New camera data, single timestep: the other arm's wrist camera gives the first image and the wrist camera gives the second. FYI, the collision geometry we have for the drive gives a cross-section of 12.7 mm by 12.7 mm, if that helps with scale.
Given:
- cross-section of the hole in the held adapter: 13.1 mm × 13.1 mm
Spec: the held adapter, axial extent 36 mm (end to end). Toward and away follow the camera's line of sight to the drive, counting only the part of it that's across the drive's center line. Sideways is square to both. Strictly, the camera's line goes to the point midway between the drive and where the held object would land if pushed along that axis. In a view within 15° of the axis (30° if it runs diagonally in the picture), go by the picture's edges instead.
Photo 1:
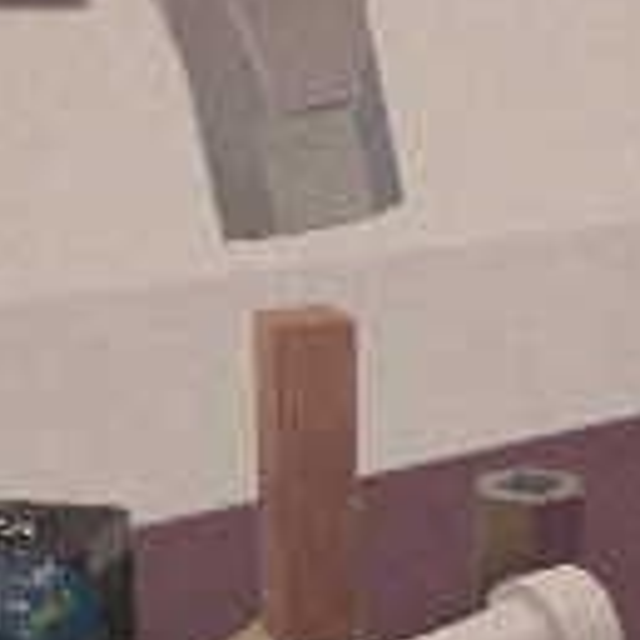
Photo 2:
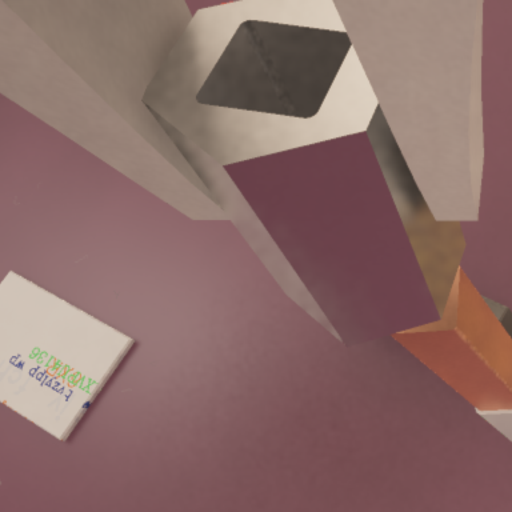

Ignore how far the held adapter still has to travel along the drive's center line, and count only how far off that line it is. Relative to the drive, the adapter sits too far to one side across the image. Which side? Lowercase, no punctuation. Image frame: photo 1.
right

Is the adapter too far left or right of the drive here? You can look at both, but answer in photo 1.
right

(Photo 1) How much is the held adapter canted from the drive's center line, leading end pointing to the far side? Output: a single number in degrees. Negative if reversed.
-4

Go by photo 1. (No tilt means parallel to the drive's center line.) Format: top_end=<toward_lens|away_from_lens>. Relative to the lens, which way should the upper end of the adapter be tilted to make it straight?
top_end=toward_lens

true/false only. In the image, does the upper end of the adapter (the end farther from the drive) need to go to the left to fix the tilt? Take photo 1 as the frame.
false

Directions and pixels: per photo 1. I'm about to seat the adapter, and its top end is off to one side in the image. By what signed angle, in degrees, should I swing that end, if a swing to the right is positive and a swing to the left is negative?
11°

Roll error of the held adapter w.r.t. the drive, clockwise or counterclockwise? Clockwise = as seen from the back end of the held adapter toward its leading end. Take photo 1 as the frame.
clockwise
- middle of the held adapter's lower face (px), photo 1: (315, 222)
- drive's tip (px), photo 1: (303, 315)
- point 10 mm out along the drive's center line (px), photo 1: (302, 249)
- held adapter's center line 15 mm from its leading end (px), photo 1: (294, 121)
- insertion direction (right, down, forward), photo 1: [-0.01, 0.96, 0.28]
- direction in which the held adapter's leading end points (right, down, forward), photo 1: [0.19, 0.96, 0.22]
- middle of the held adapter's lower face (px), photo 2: (378, 270)
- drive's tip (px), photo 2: (423, 298)
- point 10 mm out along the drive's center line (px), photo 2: (399, 272)
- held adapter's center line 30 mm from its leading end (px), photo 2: (300, 113)
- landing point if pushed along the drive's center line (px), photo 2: (414, 307)
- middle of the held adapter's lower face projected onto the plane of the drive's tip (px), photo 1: (317, 316)

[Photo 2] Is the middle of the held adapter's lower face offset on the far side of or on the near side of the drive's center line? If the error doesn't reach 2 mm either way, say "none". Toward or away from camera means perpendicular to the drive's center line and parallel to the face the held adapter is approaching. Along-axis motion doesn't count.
none

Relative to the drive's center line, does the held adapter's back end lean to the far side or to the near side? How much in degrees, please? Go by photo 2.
far side, 1 deg
